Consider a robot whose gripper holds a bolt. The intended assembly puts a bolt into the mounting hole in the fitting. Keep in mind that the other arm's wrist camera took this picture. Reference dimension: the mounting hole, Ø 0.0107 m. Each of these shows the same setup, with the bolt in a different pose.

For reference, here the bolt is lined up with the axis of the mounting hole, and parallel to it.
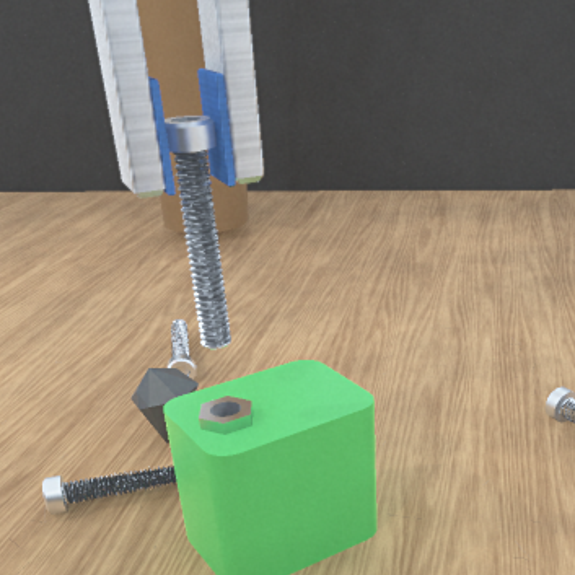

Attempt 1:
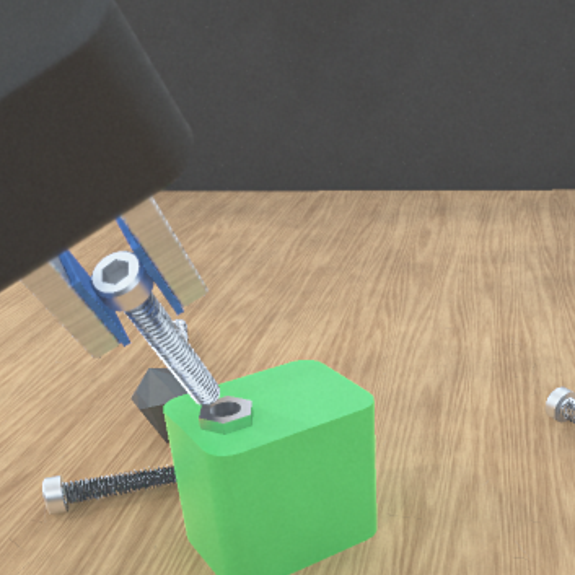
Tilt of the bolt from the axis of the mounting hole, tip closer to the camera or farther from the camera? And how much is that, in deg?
30° farther
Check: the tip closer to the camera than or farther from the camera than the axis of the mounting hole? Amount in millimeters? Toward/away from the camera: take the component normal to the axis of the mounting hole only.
7.8 mm farther
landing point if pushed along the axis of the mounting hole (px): x=208, y=400

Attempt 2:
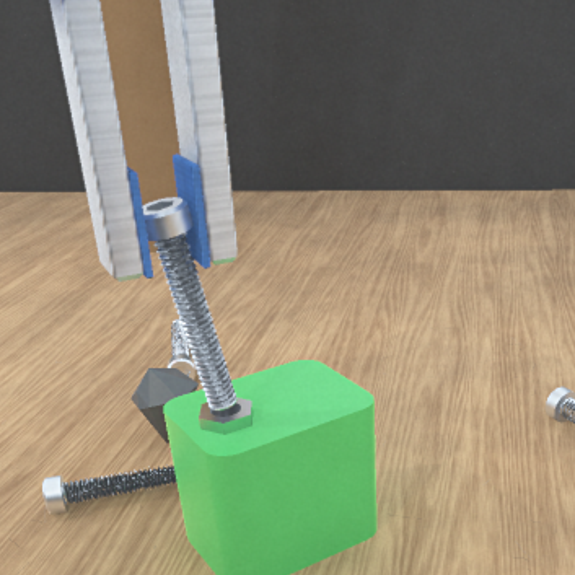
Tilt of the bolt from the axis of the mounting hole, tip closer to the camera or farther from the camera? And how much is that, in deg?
2° farther
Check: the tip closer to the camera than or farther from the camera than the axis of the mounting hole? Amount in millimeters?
1.7 mm closer
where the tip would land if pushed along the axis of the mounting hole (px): x=224, y=411

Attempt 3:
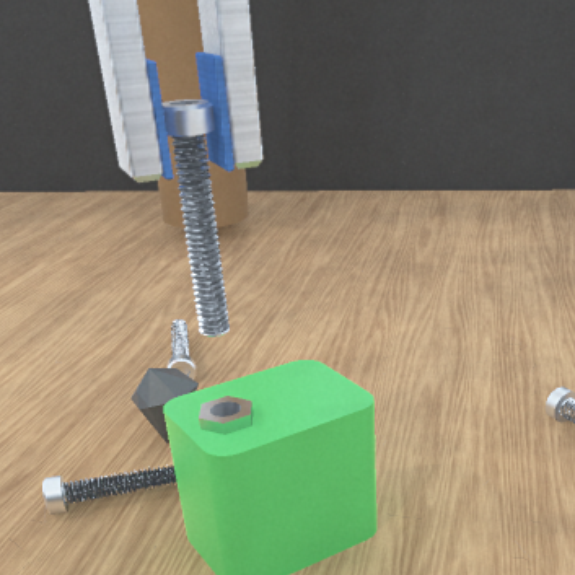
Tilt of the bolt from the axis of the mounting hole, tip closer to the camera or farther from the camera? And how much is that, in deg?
0°
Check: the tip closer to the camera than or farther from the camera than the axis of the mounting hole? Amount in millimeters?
0.2 mm closer
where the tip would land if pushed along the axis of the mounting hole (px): x=225, y=409

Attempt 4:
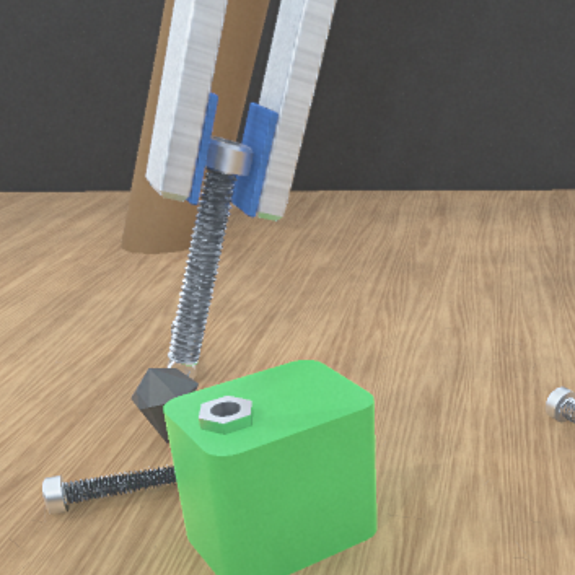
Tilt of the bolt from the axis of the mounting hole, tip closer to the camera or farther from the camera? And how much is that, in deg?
3° closer
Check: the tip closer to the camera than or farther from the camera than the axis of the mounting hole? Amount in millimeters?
3.2 mm closer
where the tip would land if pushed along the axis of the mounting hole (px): x=192, y=418

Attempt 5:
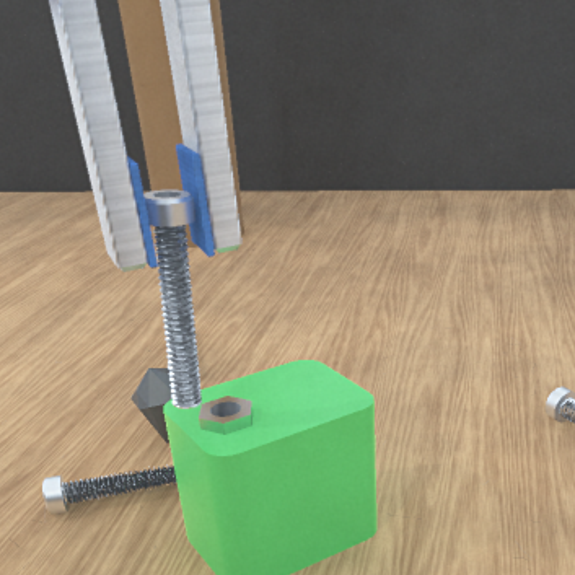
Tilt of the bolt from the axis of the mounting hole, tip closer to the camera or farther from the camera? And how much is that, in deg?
1° closer
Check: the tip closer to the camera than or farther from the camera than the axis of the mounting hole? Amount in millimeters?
0.7 mm closer
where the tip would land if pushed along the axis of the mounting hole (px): x=189, y=415

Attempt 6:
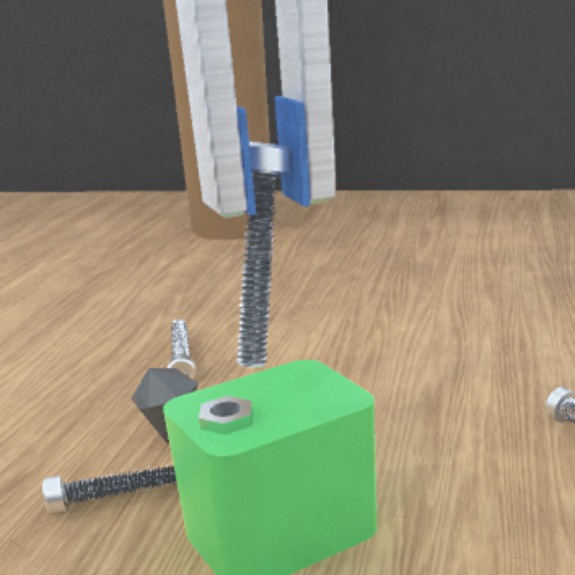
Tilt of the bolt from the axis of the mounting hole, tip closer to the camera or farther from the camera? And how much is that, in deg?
11° closer
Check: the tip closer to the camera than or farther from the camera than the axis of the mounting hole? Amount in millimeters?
2.2 mm closer
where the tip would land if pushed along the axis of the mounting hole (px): x=256, y=408

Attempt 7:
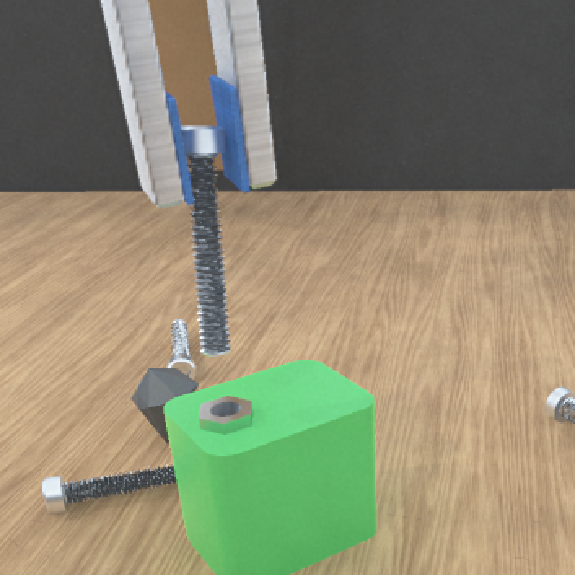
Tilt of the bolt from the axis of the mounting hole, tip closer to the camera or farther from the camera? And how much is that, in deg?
11° closer
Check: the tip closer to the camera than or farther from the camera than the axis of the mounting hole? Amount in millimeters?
1.3 mm closer
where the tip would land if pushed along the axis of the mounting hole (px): x=224, y=411
